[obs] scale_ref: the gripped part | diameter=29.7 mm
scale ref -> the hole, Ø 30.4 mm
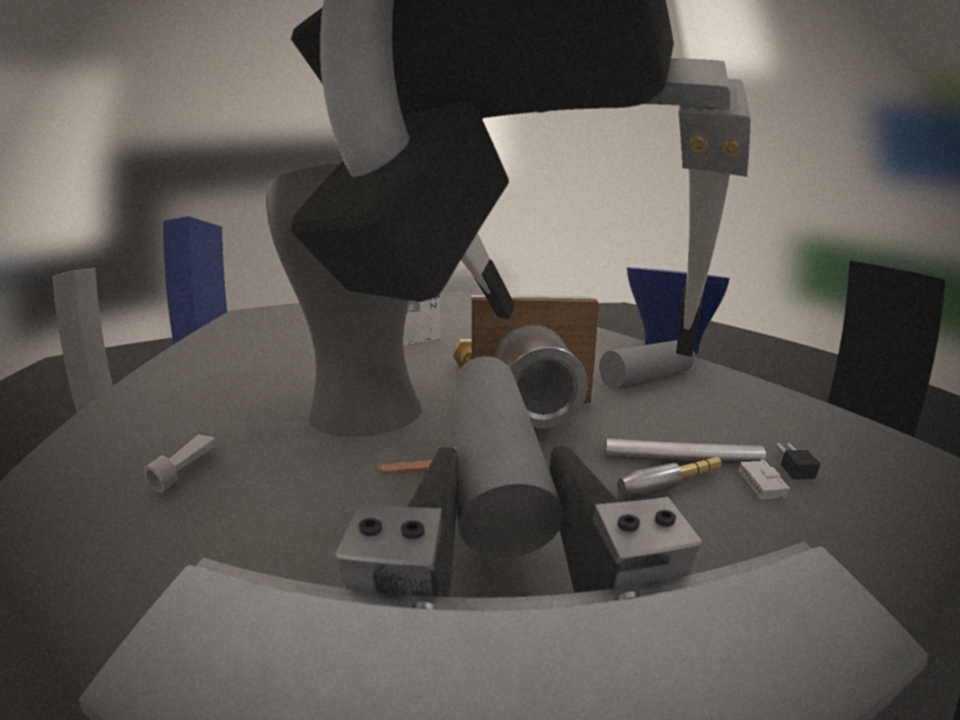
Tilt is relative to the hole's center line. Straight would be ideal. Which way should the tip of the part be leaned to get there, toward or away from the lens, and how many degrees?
Away from the lens, 5°
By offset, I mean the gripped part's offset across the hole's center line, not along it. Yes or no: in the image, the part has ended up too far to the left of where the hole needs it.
Yes
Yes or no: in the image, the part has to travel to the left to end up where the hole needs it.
No
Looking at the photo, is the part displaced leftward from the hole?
Yes
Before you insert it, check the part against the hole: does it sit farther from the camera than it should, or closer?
Closer
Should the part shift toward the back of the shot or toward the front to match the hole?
Toward the back
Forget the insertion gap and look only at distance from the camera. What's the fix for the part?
Move it away from the camera.
